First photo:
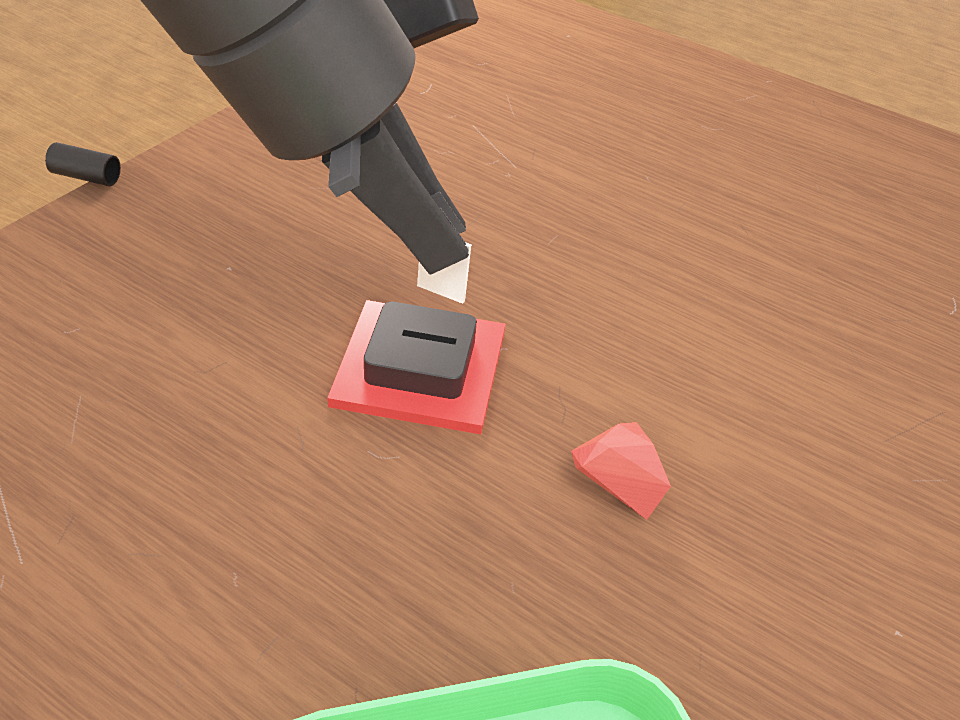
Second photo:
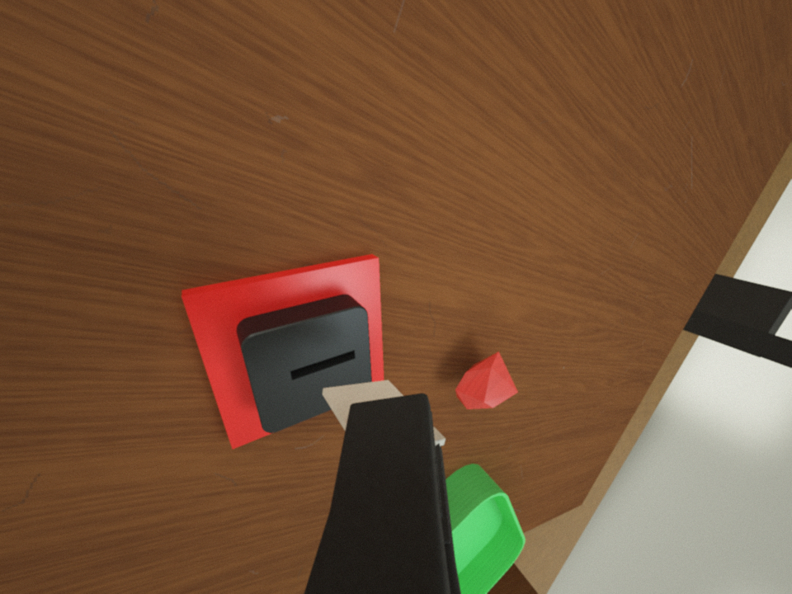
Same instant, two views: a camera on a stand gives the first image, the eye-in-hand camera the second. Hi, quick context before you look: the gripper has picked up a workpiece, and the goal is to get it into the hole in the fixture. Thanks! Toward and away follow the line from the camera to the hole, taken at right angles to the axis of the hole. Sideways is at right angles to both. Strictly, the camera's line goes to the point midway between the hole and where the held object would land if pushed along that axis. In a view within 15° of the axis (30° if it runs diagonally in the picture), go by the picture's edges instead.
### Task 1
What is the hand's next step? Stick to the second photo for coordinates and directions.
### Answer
Tilt the workpiece's rear end 2.1° left and 2.7° farther from the camera, pivoting on its leading end. Twist it 16.5° counterclockwise, as seen from its rear end. Move the workpiece 5.1 mm left and 3.3 mm farther from the camera. Then guide it straight in.
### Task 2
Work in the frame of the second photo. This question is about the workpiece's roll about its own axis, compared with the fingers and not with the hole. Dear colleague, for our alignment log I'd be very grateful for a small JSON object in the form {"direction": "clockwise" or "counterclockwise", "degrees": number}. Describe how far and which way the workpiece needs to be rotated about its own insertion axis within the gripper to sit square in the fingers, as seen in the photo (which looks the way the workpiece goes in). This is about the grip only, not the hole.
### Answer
{"direction": "counterclockwise", "degrees": 30.6}
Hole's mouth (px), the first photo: [429, 337]
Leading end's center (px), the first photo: [440, 293]
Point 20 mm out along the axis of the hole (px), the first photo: [430, 305]
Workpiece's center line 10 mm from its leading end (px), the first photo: [442, 276]
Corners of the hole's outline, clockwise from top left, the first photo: [403, 329], [457, 338], [455, 344], [401, 335]
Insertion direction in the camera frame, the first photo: [-0.07, 0.71, 0.70]
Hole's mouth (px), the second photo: [324, 364]
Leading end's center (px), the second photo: [356, 386]
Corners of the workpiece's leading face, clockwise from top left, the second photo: [323, 387], [387, 379], [386, 385], [322, 393]
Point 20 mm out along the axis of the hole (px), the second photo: [343, 394]
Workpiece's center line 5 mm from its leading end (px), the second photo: [363, 394]
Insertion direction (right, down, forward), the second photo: [-0.51, -0.36, 0.78]
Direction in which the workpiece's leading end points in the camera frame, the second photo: [-0.52, -0.30, 0.80]
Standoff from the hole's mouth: 23.9 mm
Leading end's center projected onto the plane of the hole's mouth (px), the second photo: [331, 351]
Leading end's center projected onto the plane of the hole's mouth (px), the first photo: [438, 331]
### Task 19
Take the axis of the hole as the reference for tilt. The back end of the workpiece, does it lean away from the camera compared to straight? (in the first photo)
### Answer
Yes
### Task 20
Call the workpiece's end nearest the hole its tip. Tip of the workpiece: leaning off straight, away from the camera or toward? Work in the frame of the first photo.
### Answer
Toward
